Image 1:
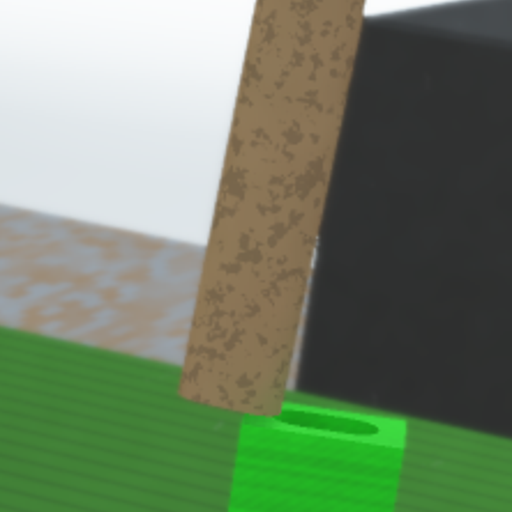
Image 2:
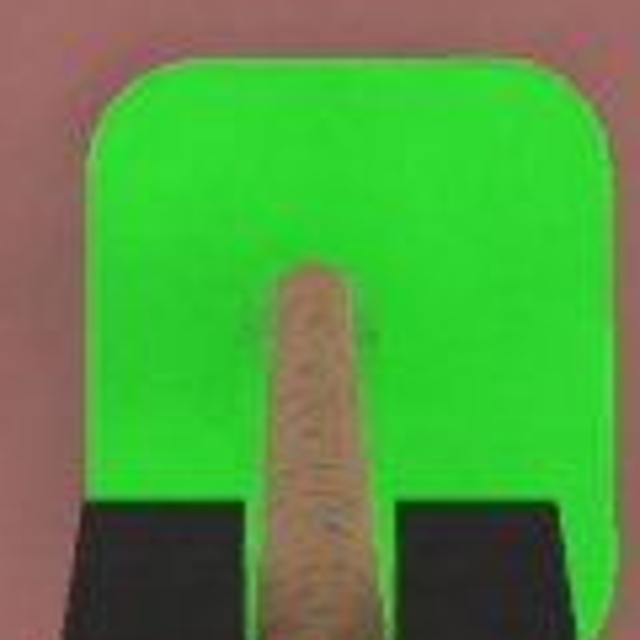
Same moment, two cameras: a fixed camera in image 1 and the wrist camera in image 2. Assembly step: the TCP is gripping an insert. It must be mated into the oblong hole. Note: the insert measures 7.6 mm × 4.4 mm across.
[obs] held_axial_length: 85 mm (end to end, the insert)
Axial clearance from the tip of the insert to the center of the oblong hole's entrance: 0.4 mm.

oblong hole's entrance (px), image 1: [325, 422]
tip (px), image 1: [229, 402]
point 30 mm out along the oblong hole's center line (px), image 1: [392, 1]
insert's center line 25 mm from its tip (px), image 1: [299, 57]
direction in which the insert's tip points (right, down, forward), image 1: [-0.17, 0.93, 0.33]
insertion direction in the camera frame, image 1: [-0.12, 0.93, 0.34]
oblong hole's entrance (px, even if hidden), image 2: [306, 447]
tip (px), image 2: [309, 324]
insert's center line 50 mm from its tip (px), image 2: [314, 560]
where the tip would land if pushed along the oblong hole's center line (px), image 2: [309, 323]
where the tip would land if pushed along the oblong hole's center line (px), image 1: [228, 407]
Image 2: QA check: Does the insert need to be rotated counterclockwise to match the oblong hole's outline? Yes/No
Yes
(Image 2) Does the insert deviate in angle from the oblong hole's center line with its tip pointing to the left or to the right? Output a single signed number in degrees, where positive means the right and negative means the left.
-1
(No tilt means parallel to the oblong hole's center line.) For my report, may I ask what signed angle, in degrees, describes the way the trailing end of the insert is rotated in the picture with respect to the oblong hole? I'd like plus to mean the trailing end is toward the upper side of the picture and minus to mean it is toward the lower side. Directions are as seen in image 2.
-3°
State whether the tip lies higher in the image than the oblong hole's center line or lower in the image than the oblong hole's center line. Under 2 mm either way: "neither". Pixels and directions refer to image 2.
higher
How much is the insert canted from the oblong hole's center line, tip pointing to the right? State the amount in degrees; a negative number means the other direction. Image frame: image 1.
-3
